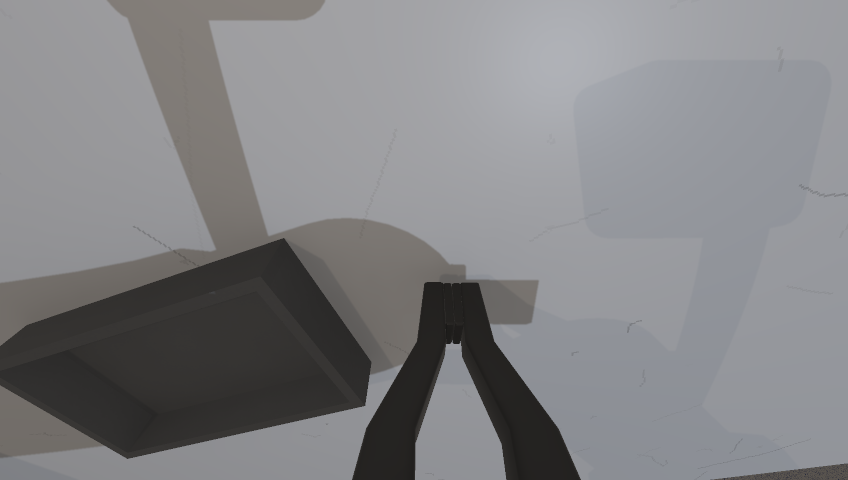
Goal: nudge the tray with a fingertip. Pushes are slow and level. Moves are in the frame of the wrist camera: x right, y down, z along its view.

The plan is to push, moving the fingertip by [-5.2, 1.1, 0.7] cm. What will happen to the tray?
It slides along with almost no turn.
